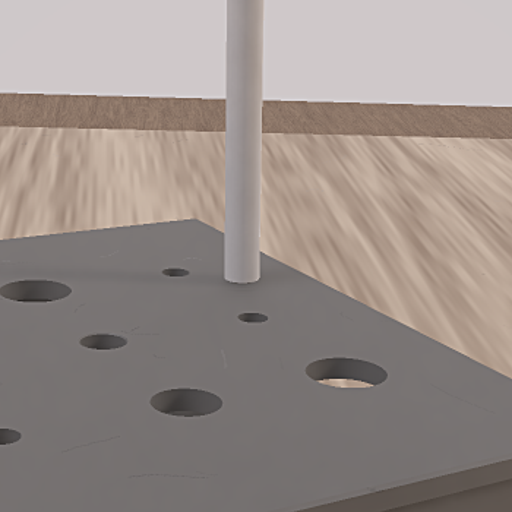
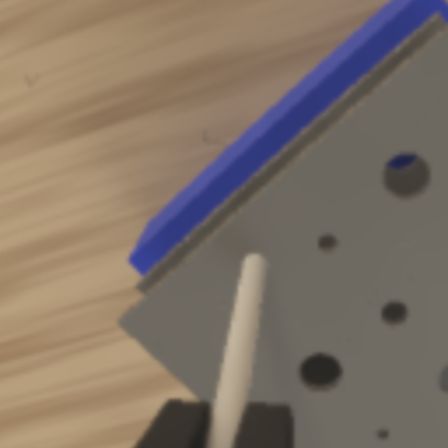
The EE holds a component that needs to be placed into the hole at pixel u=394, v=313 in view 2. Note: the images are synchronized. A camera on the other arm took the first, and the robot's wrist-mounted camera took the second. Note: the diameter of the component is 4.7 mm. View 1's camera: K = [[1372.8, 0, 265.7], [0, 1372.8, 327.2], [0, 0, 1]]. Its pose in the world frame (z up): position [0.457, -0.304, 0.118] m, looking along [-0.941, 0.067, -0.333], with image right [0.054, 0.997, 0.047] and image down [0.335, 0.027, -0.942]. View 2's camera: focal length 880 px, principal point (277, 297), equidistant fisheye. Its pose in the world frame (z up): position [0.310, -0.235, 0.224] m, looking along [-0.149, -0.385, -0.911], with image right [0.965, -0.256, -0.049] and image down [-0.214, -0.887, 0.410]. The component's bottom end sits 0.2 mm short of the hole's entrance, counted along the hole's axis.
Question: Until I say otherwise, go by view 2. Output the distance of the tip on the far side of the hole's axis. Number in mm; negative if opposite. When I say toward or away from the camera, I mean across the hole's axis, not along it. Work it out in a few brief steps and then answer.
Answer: View 2: tip at (255, 264), hole at (394, 313)
View 1: tip at (241, 279), hole at (103, 340)
Let g be the gap along the axis, d the offset away from view 2's camera, and s the offset to the right in view 2
s ≈ -28.1 mm
In view 2 it looks -14.1 mm out along the axis: 0.43 g + 0.89 d + 0.16 s = -14.1
In view 1 it looks 8.4 mm out along the axis: 0.94 g + 0.1 d - 0.33 s = 8.4
Solving: g = 0.2 mm, d = -10.9 mm
=> -10.9
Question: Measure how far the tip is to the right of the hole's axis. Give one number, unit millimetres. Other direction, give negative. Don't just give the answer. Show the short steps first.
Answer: Tip at (255, 264), hole at (394, 313)
Gap along the axis ≈ 0.2 mm
Pushed straight in, it lands at (255, 263)
Its miss has a component of 139.6 px to the left
Scale that way ≈ 4.98 px/mm
Offset = 139.6 / 4.98 = 28.0 mm
=> -28.0
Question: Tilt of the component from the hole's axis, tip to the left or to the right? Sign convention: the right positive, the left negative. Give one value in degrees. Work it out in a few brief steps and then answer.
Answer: Tip at (255, 264)
50 mm back along its center line: (231, 401)
If it were straight, that would be at (230, 392)
The difference has a component of 0.1 px to the right
At about 6.71 px/mm, that's 0.1 / 6.71 = 0.0 mm
Its rear end leans asin(0.0 / 50) = 0° that way
=> 0
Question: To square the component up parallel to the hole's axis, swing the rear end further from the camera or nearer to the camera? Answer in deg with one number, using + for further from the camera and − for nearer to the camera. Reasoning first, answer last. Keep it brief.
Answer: Tip at (255, 264)
50 mm back along its center line: (231, 401)
If it were straight, that would be at (230, 392)
The difference has a component of 8.8 px further from the camera
At about 5.86 px/mm, that's 8.8 / 5.86 = 1.5 mm
Its rear end leans asin(1.5 / 50) = 2° that way, so its tip points nearer to the camera
=> -2
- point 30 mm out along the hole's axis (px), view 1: (105, 83)
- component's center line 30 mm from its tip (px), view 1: (244, 54)
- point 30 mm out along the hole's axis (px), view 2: (406, 388)
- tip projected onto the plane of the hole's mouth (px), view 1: (241, 280)
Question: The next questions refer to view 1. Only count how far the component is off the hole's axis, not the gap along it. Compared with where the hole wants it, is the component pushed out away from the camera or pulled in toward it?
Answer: Pushed out
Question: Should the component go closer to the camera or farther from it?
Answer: Closer
